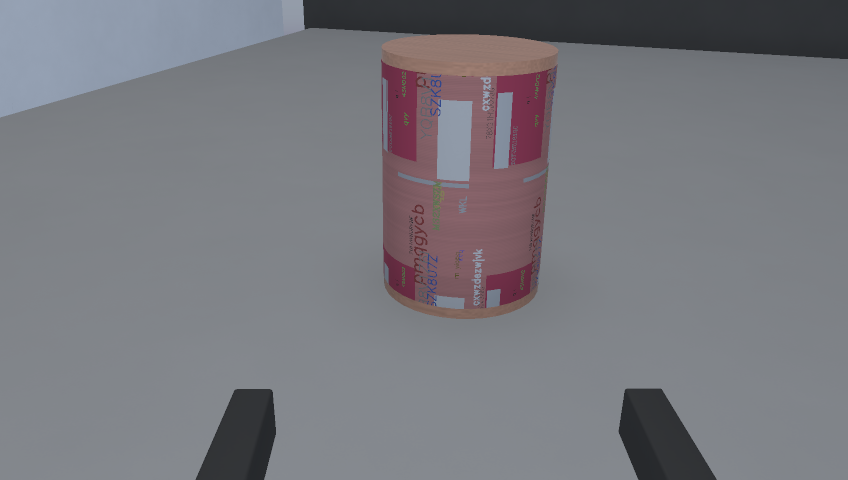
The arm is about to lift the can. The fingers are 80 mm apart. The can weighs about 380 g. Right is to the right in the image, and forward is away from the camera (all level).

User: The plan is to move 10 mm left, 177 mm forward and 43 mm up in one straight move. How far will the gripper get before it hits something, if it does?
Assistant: About 148 mm

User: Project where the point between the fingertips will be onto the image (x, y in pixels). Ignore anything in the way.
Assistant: (416, 73)

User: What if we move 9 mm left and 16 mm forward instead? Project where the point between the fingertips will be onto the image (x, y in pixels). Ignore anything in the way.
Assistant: (411, 371)

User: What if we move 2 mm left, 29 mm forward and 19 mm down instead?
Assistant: (435, 403)
